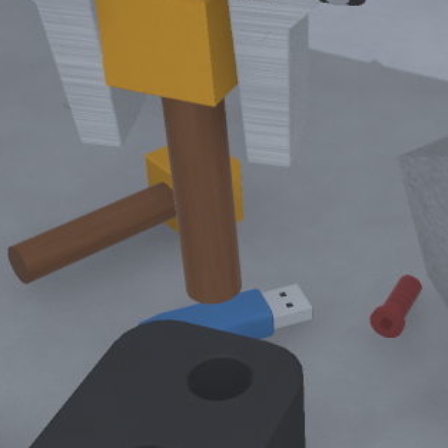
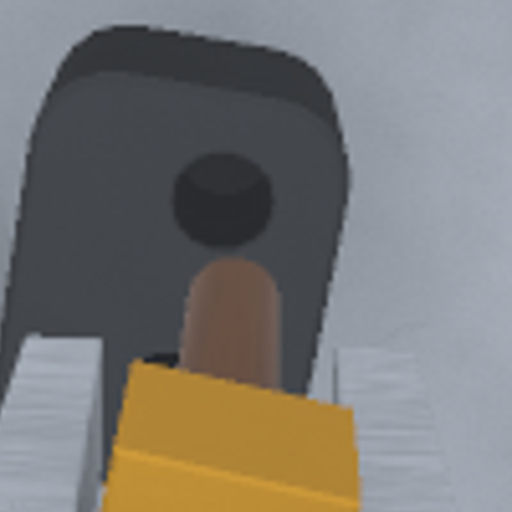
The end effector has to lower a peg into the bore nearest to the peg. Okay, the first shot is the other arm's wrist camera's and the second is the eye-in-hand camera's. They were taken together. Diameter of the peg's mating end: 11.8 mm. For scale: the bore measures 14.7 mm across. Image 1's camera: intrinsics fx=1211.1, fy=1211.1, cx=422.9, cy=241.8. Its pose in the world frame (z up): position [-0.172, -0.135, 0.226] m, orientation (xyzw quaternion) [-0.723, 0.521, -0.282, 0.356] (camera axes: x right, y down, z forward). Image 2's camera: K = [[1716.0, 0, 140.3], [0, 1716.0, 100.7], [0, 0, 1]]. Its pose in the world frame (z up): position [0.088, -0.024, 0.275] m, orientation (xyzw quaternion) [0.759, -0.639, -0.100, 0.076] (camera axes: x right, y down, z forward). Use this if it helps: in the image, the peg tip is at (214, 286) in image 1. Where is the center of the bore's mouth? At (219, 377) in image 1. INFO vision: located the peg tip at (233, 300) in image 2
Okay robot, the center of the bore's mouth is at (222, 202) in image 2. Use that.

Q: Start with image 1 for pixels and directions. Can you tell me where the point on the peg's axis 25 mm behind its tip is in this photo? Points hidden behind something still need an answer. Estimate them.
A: (203, 188)
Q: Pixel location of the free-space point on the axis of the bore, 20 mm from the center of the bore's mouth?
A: (214, 309)
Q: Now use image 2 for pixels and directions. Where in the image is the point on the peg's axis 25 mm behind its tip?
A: (227, 377)
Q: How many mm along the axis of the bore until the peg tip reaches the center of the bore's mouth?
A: 29.7 mm
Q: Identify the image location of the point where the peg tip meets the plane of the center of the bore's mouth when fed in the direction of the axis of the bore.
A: (234, 228)
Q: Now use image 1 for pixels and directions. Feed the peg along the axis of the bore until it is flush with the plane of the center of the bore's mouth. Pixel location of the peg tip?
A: (222, 389)
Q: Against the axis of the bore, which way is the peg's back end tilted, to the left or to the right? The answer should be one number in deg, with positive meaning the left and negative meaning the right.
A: +1.3
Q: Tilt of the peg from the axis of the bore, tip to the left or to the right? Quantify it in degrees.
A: 1.3° right
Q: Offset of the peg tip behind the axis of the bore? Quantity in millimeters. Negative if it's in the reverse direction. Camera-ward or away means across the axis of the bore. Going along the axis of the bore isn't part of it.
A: -4.3
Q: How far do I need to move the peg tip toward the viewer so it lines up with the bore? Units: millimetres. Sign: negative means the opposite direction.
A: -4.3
